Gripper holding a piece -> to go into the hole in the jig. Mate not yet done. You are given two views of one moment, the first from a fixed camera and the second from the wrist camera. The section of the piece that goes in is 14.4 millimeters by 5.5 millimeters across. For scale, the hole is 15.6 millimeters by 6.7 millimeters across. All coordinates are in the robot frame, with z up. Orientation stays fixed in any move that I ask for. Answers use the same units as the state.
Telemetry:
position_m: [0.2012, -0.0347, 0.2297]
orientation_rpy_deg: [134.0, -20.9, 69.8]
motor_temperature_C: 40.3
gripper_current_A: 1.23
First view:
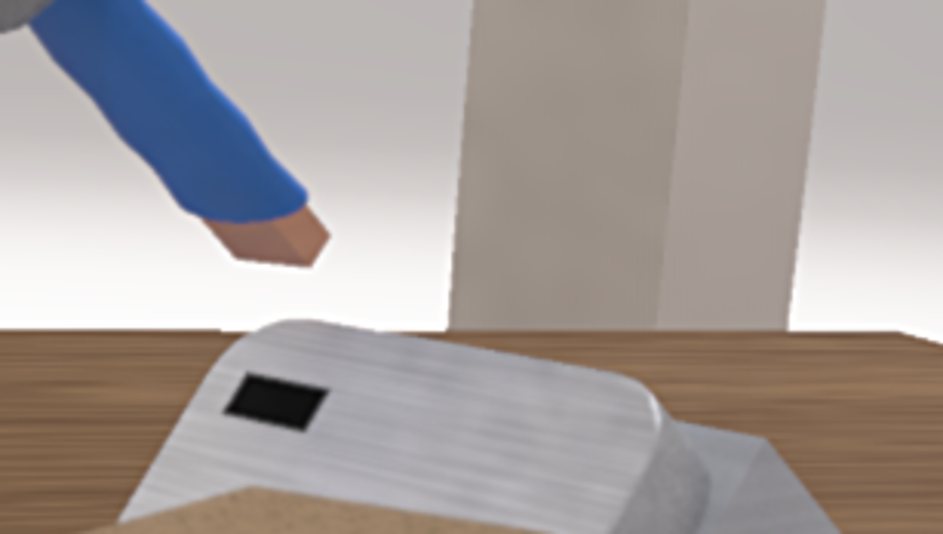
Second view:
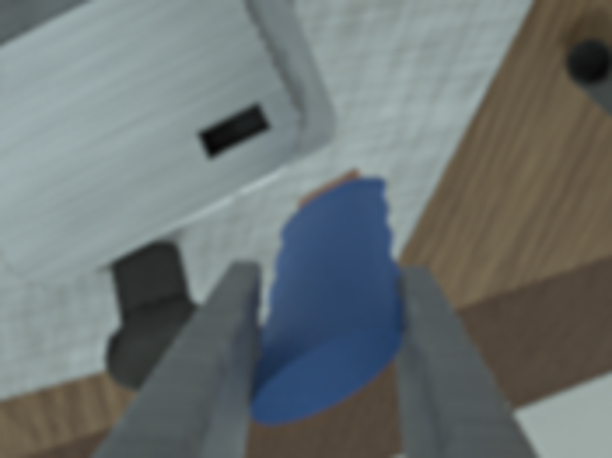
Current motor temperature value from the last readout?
40.3 C
